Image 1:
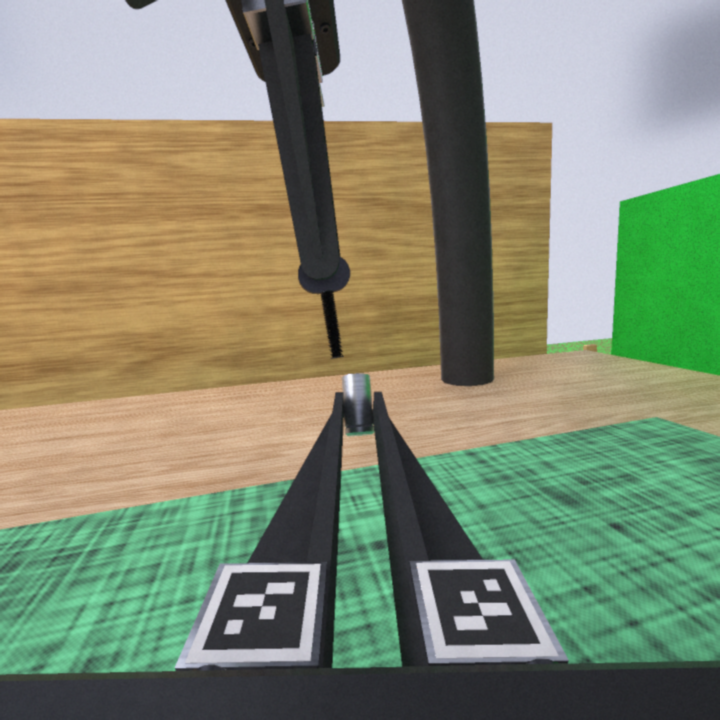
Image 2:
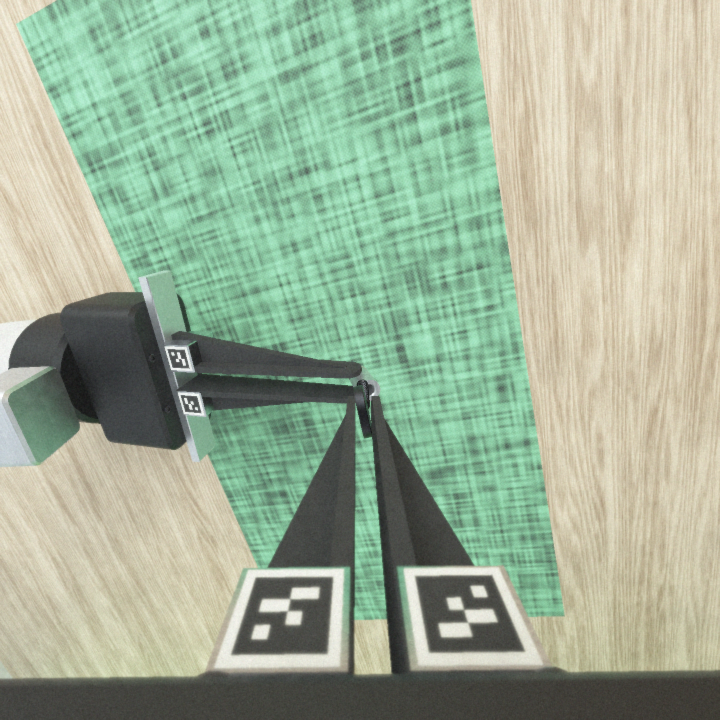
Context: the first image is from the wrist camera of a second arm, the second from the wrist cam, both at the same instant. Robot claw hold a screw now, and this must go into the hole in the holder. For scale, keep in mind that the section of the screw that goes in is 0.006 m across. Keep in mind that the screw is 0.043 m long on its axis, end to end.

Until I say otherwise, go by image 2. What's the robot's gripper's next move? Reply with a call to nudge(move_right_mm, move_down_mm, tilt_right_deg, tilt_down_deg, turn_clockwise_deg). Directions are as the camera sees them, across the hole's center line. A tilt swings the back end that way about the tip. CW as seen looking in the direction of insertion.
nudge(5.7, 6.8, 14, 4, 0)
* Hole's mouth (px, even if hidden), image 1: (355, 376)
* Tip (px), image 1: (337, 358)
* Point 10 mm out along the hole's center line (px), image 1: (354, 354)
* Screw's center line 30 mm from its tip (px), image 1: (326, 287)
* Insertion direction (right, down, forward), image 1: [0.07, 0.97, -0.25]
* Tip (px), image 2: (362, 384)
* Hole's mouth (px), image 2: (369, 390)
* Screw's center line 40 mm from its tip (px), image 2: (363, 416)
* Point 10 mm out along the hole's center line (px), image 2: (374, 398)
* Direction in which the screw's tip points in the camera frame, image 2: [-0.01, -0.25, 0.97]
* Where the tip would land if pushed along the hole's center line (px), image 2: (358, 379)
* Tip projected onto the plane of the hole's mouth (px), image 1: (338, 375)
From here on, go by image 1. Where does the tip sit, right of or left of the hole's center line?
Left
